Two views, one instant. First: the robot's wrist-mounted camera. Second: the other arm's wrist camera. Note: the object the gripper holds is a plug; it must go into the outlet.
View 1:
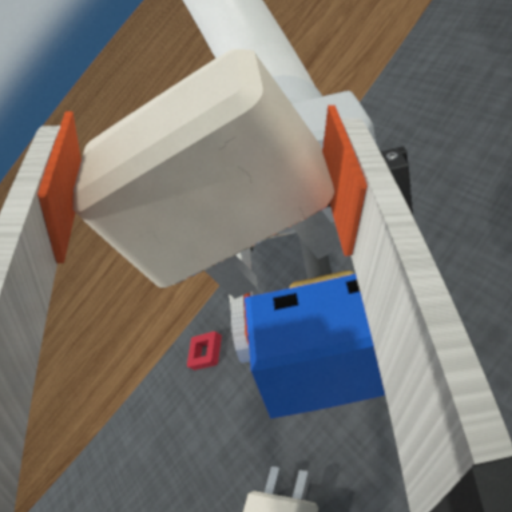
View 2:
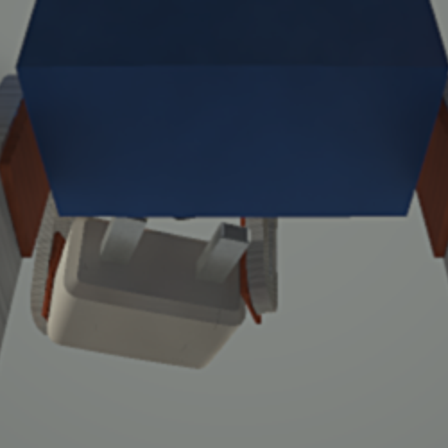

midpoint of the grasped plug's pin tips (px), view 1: x=287, y=269
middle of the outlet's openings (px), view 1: x=322, y=293
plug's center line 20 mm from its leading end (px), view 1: x=239, y=216
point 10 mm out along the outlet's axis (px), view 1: x=318, y=271
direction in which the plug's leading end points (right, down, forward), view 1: [0.58, 0.66, 0.48]
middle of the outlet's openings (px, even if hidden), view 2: x=216, y=191
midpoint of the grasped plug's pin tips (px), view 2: x=185, y=220
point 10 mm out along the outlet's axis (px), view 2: x=217, y=228
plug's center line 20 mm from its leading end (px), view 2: x=159, y=269
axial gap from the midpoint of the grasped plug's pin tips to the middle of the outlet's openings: 3.4 cm
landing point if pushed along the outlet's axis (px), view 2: x=176, y=106
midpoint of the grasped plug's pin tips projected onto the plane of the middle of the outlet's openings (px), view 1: x=307, y=349
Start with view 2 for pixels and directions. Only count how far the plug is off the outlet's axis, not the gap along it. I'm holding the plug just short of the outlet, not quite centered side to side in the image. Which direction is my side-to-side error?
Leftward.
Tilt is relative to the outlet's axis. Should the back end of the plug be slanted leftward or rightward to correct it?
It should be slanted rightward.
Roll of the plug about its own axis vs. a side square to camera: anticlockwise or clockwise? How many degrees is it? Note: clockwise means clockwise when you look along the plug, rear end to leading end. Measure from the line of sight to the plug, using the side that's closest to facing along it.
clockwise, 21°
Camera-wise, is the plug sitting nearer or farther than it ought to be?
farther
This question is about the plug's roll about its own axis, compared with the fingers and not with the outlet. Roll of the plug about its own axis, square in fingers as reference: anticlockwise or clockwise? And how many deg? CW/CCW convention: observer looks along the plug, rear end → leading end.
0°
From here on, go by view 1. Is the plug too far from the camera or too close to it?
Too close to the camera, by 18 mm.
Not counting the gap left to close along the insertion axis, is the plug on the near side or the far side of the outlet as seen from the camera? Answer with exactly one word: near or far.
near
